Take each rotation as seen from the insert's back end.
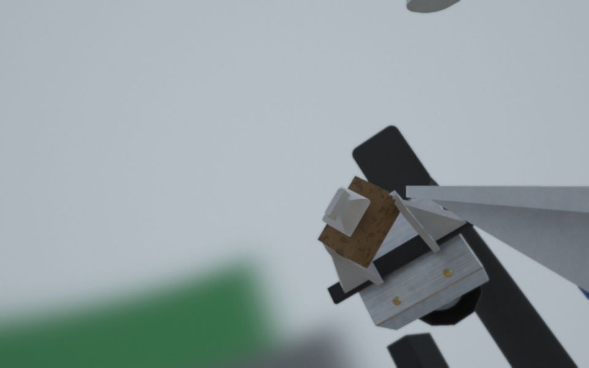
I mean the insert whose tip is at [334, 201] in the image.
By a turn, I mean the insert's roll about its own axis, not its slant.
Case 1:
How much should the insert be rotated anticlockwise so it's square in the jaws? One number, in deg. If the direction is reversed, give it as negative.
29.9
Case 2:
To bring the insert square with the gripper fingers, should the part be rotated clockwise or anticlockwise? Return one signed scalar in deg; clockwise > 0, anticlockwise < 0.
-29.9
